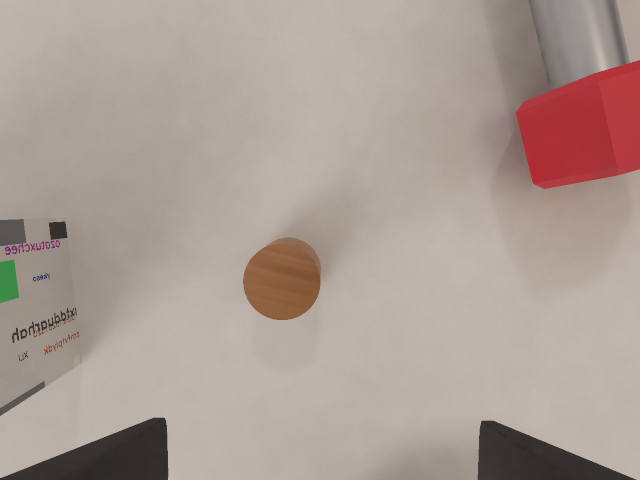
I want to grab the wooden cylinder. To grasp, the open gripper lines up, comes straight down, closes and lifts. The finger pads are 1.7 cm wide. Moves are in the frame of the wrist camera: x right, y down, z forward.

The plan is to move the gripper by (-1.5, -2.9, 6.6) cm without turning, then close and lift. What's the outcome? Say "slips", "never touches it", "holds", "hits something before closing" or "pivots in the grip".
holds

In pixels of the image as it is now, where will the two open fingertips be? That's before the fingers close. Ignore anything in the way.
(191, 300) and (382, 301)

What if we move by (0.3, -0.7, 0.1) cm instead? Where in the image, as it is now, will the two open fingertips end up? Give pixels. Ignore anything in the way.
(179, 423) and (486, 425)

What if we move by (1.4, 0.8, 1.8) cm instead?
(238, 446) and (502, 448)

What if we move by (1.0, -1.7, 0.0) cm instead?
(204, 385) and (515, 387)

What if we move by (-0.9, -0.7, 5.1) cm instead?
(194, 362) and (403, 364)
